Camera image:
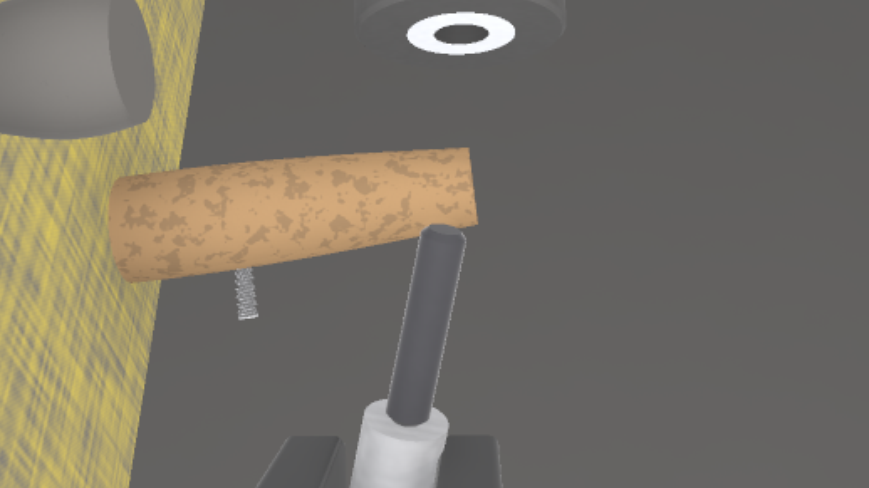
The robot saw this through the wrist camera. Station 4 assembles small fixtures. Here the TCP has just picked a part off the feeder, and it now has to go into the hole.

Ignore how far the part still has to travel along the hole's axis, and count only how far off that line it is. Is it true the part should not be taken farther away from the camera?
Yes

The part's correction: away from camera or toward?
Toward the camera.

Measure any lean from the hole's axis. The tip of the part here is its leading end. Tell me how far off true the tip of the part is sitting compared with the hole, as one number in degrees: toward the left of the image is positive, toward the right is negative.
-13.1°

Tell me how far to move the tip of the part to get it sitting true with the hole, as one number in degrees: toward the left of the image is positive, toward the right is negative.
13.1°

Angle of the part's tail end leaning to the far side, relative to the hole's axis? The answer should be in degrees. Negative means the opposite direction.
29.7

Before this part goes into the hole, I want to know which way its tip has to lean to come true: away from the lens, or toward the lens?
Away from the lens
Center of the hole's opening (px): (461,34)
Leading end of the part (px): (445,229)
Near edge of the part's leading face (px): (442,233)
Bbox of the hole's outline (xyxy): [433, 23, 488, 44]
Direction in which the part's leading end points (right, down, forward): [0.21, -0.96, -0.19]
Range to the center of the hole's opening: 8.5 cm
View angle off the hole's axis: 67.8°
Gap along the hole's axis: 13.6 mm
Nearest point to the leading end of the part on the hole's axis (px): (468,199)
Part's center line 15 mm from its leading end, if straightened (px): (451,409)
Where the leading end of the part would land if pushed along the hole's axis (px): (439,80)
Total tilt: 32.2°
